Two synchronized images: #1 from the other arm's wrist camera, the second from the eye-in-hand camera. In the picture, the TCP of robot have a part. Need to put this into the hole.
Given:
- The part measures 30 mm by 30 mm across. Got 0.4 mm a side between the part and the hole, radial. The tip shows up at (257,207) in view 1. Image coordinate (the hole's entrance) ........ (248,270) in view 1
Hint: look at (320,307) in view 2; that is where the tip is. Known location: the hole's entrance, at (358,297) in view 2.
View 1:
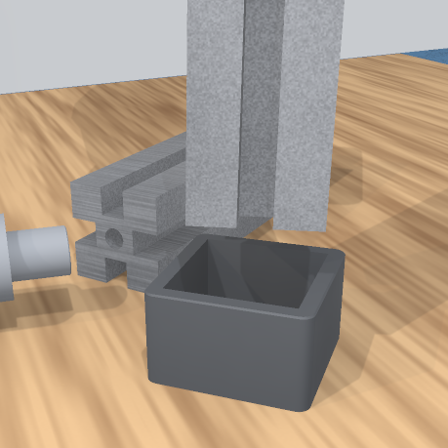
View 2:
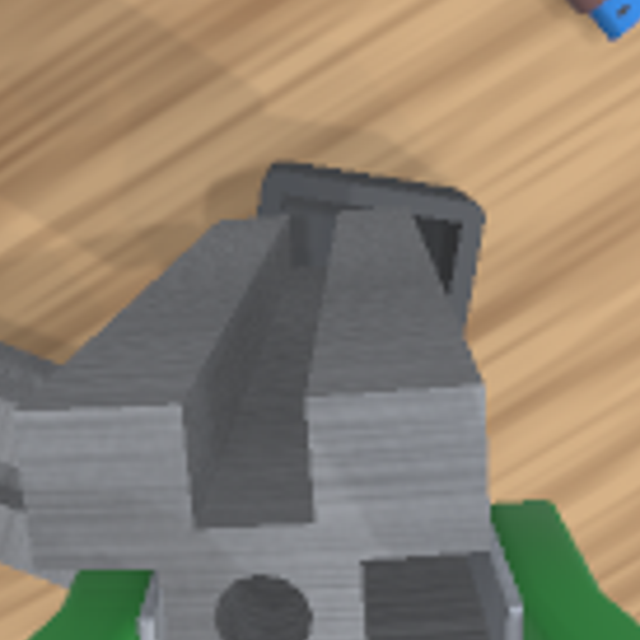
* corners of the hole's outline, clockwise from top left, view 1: (207,239), (328,253), (298,308), (162,288)
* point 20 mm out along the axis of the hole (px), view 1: (249,188)
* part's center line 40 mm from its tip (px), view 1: (265,28)
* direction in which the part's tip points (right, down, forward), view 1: [0.02, 0.92, 0.39]
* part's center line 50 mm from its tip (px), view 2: (306,384)
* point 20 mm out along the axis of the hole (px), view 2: (363,322)
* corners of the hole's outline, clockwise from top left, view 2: (283,194), (462,222), (430,396), (255,369)
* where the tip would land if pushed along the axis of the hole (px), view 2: (320,291)
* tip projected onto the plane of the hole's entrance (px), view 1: (256,259)
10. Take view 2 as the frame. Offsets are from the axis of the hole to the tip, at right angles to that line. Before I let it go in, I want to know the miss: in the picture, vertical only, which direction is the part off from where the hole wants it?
Up
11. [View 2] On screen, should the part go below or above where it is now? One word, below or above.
below
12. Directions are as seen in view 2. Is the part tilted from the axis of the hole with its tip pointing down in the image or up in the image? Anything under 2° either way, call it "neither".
neither
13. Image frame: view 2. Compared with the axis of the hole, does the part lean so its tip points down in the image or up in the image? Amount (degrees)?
down, 1.0°
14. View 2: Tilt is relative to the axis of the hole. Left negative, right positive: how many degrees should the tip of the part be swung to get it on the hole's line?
-2.2°
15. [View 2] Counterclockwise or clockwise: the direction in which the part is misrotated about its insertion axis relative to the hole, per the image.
counterclockwise
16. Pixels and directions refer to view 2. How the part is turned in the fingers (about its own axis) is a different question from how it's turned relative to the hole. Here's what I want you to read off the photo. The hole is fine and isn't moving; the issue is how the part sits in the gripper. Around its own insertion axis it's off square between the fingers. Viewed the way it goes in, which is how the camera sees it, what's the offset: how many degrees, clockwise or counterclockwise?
2.4 degrees counterclockwise
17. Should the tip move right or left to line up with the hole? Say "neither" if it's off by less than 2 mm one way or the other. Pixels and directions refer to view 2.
right
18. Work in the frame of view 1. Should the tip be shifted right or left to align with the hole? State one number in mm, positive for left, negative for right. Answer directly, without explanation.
+2
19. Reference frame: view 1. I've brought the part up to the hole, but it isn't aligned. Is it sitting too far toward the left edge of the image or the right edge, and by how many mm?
The right edge, 2 mm
